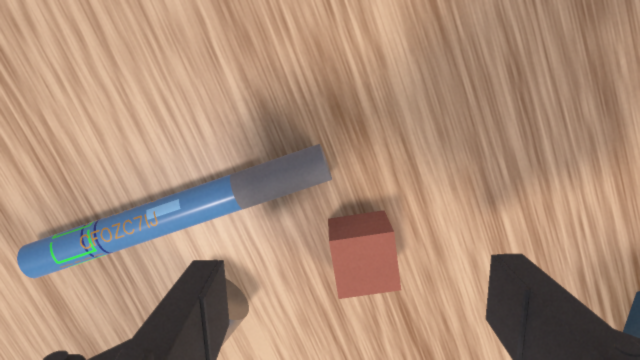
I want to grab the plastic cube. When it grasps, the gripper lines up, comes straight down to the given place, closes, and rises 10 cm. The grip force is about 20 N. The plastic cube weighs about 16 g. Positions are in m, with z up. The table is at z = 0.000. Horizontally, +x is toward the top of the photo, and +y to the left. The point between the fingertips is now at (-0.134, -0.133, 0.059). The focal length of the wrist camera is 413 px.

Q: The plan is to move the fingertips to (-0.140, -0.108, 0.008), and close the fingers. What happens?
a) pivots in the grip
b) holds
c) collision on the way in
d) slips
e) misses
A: c

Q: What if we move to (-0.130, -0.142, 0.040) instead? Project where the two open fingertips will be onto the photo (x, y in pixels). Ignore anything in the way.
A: (262, 255) and (493, 251)

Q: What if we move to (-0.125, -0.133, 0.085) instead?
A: (203, 312) and (530, 306)

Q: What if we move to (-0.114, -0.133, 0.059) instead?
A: (223, 236) and (494, 230)

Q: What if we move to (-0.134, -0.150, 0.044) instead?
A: (283, 271) and (519, 266)

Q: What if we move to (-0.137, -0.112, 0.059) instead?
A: (162, 301) and (421, 296)

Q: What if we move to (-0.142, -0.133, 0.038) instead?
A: (240, 283) and (463, 278)
